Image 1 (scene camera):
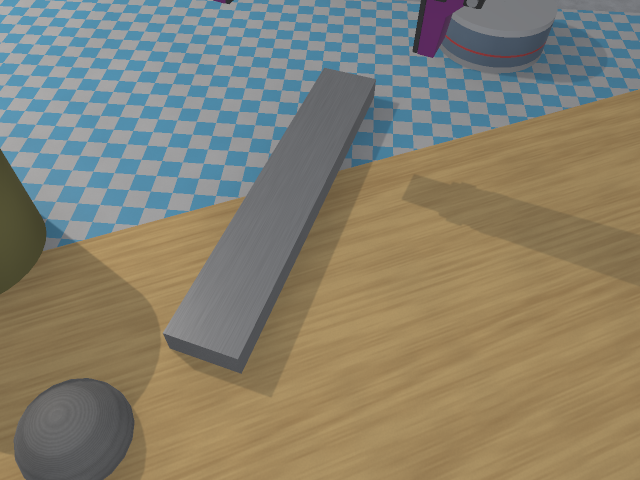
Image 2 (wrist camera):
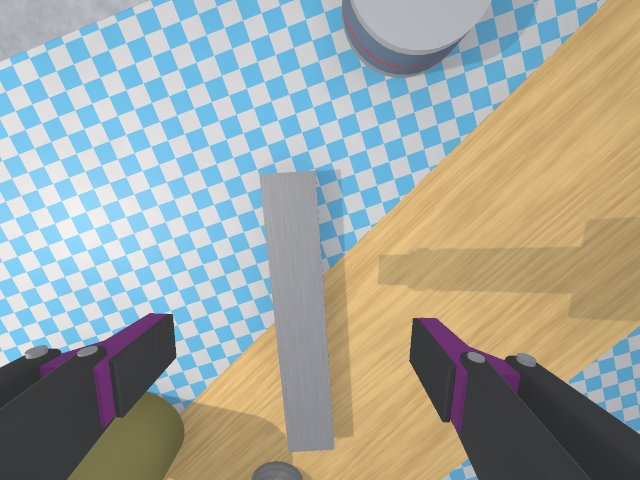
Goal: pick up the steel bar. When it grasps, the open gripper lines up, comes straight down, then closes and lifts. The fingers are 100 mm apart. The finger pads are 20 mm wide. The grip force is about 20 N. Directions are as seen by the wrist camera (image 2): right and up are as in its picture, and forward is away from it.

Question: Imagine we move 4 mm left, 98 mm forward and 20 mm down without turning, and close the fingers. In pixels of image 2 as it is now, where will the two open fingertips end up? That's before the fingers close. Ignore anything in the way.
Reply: [239, 314] and [362, 316]

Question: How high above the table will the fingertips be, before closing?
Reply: 5 mm

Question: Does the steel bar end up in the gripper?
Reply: Yes.
